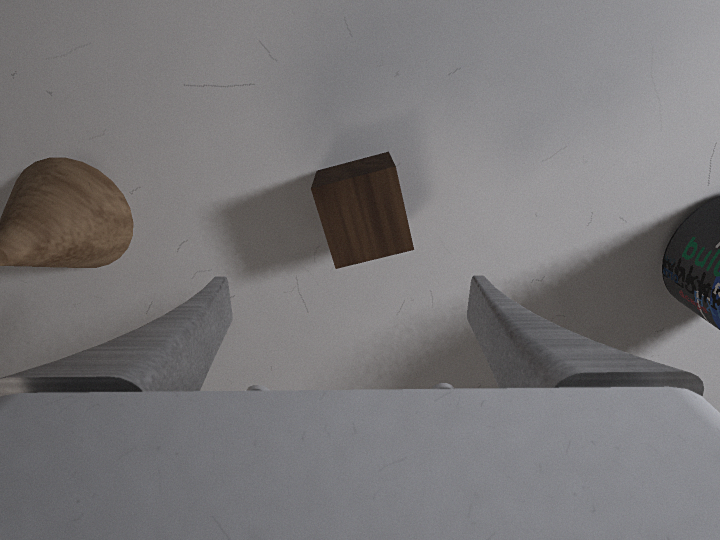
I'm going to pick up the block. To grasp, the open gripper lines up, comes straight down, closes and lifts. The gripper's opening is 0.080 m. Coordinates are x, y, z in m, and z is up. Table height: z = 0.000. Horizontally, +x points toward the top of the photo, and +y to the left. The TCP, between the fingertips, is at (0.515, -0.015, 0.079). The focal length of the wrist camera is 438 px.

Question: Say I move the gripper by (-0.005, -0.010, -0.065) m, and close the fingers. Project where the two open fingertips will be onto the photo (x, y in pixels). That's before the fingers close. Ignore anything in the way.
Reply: (287, 242) and (455, 241)

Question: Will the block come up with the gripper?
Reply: Yes

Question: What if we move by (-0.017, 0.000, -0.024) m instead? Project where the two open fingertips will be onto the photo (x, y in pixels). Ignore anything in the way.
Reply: (250, 307) and (449, 306)

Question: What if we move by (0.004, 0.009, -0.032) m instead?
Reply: (226, 250) and (427, 249)
